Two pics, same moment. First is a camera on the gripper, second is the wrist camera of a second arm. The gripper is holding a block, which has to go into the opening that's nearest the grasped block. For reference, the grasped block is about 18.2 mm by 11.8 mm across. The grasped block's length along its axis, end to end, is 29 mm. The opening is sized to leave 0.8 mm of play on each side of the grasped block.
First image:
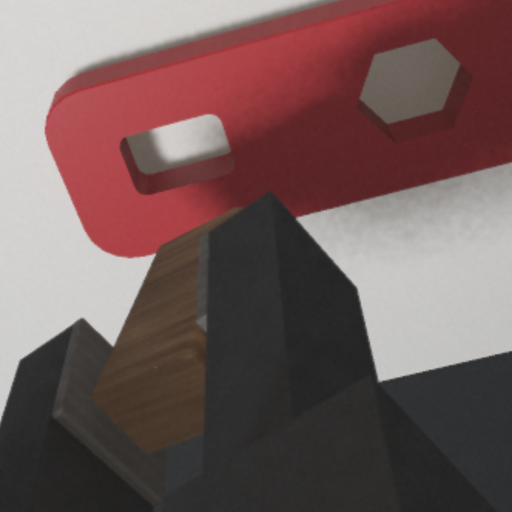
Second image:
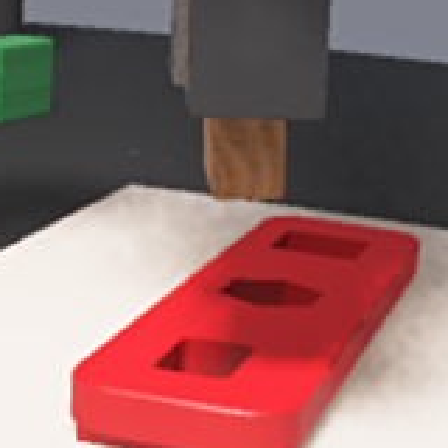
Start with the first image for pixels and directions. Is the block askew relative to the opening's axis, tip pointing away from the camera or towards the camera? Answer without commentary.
towards
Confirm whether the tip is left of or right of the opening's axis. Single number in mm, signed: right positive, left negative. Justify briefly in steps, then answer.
Tip at [220, 253], opening at [177, 155]
Gap along the axis ≈ 30.1 mm
Pushed straight in, it lands at [216, 155]
Its miss has a component of 39.5 px right
Scale that way ≈ 5.35 px/mm
Offset = 39.5 / 5.35 = 7.4 mm
Answer: 7.4
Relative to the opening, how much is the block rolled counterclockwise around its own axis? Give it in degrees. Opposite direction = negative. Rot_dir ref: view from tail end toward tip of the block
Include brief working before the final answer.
Across its tip, its midline runs from [196, 226] to [243, 280]
Matched to the opening, that would run from [209, 223] to [230, 283]
So it's rolled about 22° counterclockwise
Answer: 22
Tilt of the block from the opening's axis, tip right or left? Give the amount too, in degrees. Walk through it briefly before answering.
Tip at [220, 253]
20 mm back along its center line: [185, 351]
If it were straight, that would be at [223, 346]
The difference has a component of 38.1 px left
At about 7.47 px/mm, that's 38.1 / 7.47 = 5.1 mm
Its tail end leans asin(5.1 / 20) = 15° that way, so its tip points right
Answer: 15° right
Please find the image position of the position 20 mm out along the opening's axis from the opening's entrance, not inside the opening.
[174, 217]
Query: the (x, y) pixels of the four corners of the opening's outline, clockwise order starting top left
[115, 139], [217, 111], [237, 171], [138, 197]
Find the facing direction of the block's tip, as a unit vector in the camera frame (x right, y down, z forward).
[0.24, -0.46, 0.86]
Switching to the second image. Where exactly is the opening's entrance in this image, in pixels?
[205, 357]
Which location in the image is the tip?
[243, 175]
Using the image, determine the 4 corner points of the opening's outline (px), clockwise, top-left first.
[148, 367], [185, 335], [258, 347], [227, 381]
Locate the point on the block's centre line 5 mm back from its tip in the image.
[243, 147]
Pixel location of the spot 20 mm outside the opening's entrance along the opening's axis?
[214, 241]
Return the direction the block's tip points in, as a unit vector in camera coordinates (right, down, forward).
[-0.01, 0.82, 0.57]
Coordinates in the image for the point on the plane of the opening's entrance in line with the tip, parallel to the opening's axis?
[228, 347]
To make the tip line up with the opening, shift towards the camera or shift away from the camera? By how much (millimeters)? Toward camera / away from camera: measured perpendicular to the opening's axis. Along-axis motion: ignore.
6.3 mm towards
